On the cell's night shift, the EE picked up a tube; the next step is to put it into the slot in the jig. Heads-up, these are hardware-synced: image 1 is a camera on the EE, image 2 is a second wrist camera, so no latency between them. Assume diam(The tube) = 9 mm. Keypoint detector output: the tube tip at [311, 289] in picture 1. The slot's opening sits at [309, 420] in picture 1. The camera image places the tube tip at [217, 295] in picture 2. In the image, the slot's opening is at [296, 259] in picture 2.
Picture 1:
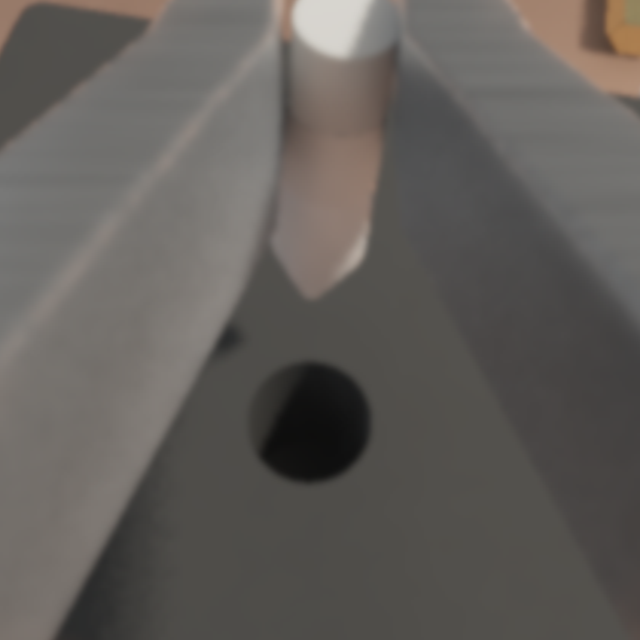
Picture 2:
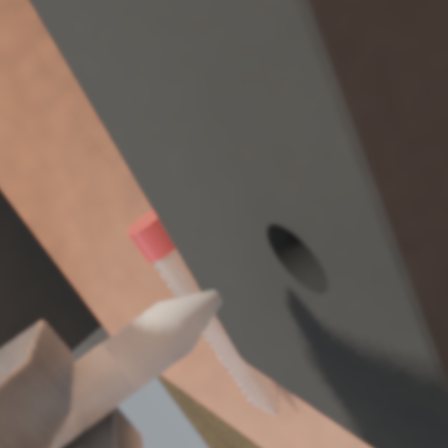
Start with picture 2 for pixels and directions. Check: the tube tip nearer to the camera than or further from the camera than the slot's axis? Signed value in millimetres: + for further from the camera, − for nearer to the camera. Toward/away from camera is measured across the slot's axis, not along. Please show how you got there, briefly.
Picture 2: tip at [217, 295], slot at [296, 259]
Picture 1: tip at [311, 289], slot at [309, 420]
Let g be the gap along the axis, d the offset away from picture 2's camera, and s the offset downward in picture 2
s ≈ -3.5 mm
In picture 2 it looks 12.0 mm out along the axis: 0.94 g + 0.34 d + 0.01 s = 12.0
In picture 1 it looks 12.0 mm out along the axis: 0.45 g + 0.8 d - 0.39 s = 12.0
Solving: g = 10.0 mm, d = 7.6 mm
=> 7.6

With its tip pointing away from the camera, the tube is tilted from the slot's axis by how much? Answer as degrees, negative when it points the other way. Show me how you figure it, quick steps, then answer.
If it were straight, the tube would be seen about 76° from end-on
It's seen about 77° from end-on
Its tail end leans 77 - 76 = 1° further from the camera, so its tip points nearer to the camera
=> -1

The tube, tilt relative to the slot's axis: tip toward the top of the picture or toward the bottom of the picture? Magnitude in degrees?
4° down
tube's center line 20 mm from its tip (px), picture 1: [329, 157]
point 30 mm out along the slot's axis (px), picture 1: [314, 244]
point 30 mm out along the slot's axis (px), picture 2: [136, 396]
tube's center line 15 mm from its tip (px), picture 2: [137, 354]
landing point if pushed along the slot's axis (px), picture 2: [268, 252]
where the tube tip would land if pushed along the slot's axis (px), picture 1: [310, 342]
